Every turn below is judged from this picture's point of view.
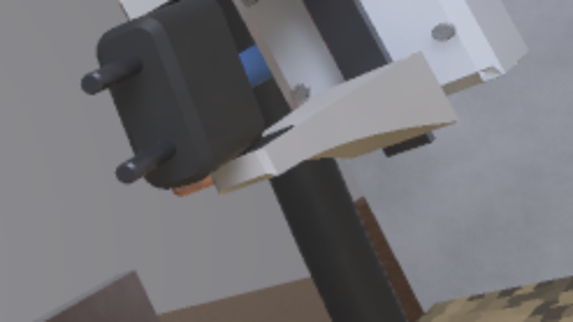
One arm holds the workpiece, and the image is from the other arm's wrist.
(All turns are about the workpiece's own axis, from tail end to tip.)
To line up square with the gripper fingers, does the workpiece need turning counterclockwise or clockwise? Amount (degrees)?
counterclockwise, 7°
